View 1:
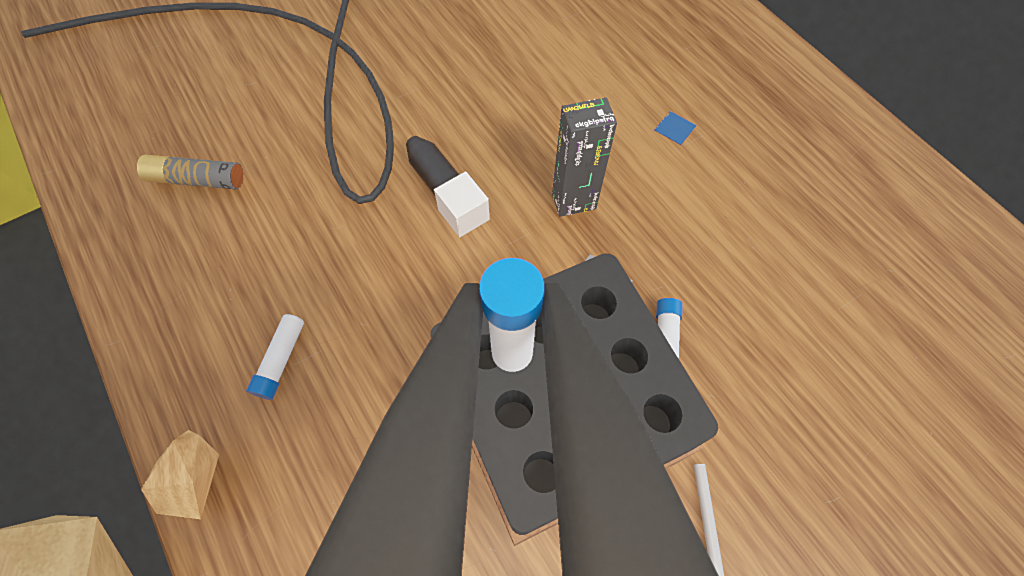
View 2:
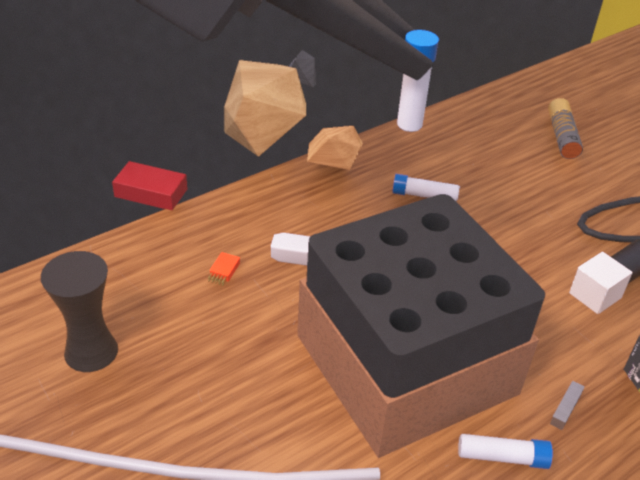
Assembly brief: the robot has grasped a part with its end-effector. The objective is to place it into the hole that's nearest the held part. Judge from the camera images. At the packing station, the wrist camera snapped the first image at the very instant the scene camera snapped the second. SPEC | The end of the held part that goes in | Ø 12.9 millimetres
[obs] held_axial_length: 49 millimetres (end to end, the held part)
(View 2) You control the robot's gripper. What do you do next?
It's lined up and straight, so slide it straight in.
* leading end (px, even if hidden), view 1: (512, 352)
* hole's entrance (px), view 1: (513, 409)
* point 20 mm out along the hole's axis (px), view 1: (513, 397)
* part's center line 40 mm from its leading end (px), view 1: (512, 302)
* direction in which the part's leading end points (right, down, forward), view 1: [0.00, 0.42, 0.91]
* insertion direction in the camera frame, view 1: [0.00, 0.42, 0.91]
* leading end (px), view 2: (409, 125)
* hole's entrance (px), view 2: (393, 236)
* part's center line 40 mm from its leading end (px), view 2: (419, 55)
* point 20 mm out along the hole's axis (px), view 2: (397, 209)
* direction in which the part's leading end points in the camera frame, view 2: [-0.05, 0.74, 0.67]
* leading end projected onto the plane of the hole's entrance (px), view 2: (393, 235)
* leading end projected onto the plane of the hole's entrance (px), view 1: (512, 408)
